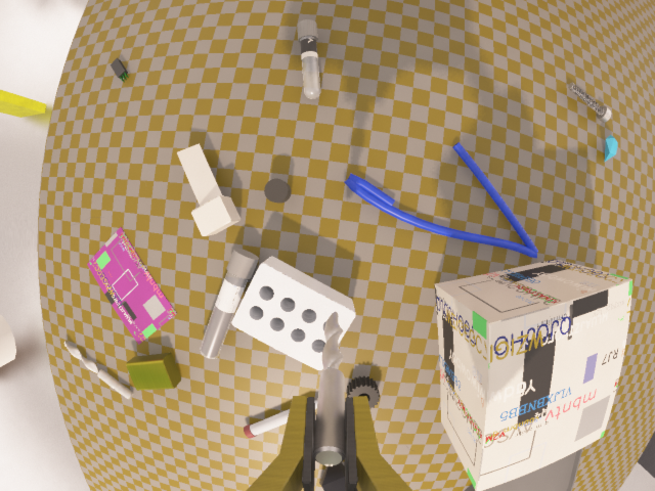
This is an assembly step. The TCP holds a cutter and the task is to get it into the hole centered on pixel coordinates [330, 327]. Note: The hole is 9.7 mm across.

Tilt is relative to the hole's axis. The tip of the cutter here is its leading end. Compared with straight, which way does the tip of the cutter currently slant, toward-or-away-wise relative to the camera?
Toward the camera

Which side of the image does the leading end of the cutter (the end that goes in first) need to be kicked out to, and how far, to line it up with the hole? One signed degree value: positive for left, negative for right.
2°

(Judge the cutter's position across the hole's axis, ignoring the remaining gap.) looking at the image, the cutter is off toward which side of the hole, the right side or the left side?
the right side

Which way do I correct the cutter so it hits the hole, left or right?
left

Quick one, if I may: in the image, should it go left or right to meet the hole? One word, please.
left

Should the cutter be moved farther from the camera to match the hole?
Yes

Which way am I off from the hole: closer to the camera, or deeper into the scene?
Closer to the camera.
